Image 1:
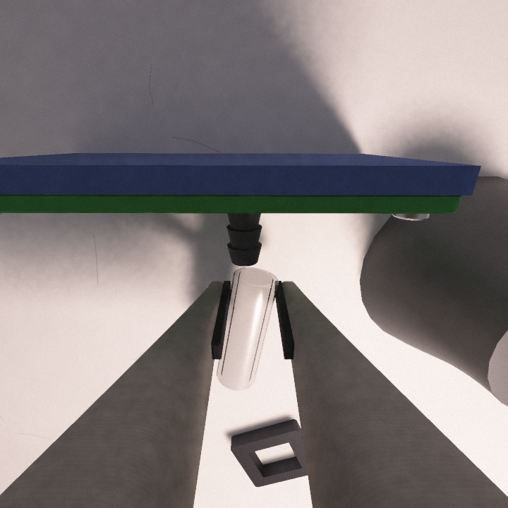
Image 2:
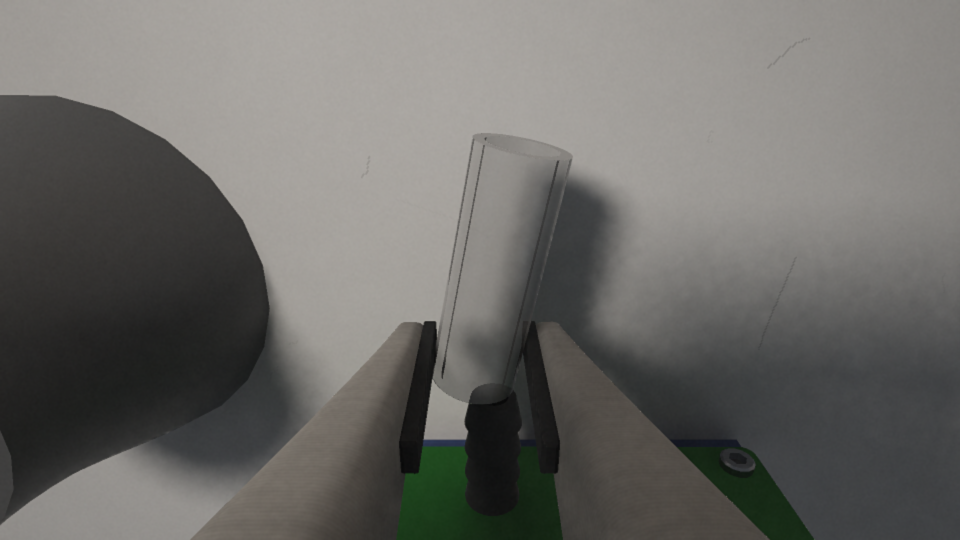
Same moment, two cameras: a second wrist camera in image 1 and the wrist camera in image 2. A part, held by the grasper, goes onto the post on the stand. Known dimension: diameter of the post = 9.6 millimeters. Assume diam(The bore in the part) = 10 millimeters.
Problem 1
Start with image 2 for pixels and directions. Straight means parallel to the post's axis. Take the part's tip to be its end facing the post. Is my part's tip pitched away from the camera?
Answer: Yes.
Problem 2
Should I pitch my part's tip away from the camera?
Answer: No.
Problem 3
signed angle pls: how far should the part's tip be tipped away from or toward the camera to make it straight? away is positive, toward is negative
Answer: -2°
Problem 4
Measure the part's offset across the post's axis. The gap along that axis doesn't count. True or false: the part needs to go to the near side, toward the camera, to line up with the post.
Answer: False
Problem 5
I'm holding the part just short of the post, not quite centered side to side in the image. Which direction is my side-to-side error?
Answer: Leftward.
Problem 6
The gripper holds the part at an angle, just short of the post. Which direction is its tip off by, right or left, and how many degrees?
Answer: Left, 10 degrees
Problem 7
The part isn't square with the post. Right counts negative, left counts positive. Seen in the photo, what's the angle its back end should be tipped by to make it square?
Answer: 10°
